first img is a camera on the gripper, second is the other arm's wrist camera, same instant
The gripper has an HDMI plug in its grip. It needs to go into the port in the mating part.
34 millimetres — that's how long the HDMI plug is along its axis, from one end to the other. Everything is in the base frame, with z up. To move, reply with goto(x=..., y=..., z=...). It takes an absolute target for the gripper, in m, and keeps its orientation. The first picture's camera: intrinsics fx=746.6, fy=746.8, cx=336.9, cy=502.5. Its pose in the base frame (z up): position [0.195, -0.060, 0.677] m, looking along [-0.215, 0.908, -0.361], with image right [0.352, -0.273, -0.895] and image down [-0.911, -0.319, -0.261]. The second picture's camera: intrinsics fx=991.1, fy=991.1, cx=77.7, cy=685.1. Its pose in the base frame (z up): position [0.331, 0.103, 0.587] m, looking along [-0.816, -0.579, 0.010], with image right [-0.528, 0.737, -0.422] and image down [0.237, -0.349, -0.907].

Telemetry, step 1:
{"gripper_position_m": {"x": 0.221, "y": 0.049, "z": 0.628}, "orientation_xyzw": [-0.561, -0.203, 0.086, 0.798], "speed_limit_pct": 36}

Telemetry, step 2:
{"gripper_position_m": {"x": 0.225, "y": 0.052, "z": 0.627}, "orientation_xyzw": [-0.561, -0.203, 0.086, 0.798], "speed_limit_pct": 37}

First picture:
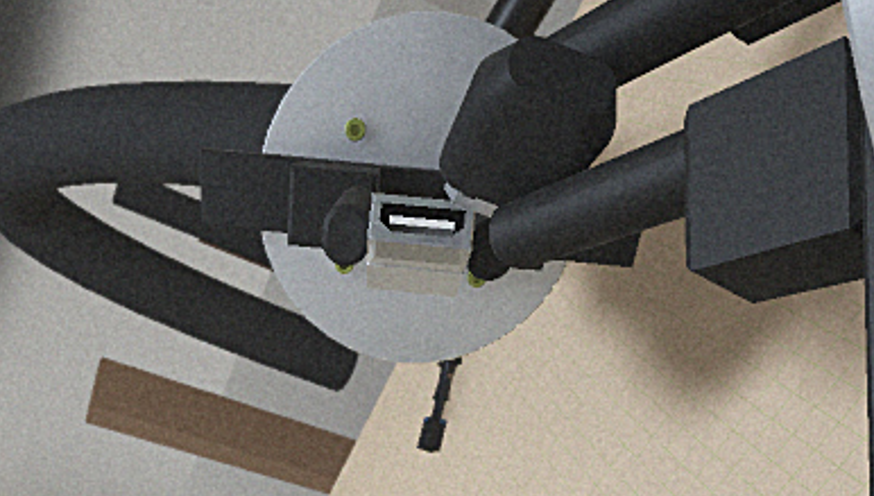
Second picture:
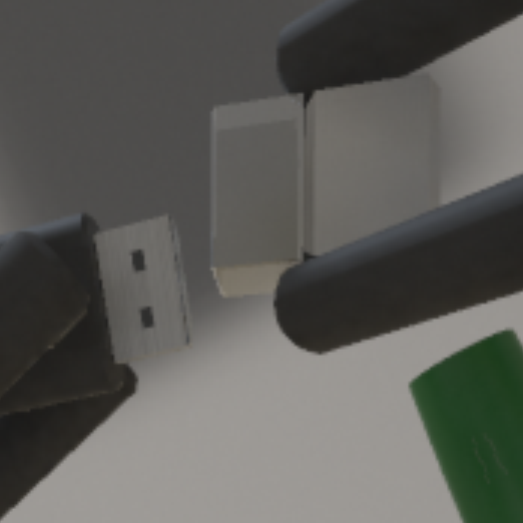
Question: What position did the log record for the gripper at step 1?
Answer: {"x": 0.221, "y": 0.049, "z": 0.628}

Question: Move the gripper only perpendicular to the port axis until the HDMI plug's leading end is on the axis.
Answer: goto(x=0.220, y=0.054, z=0.635)
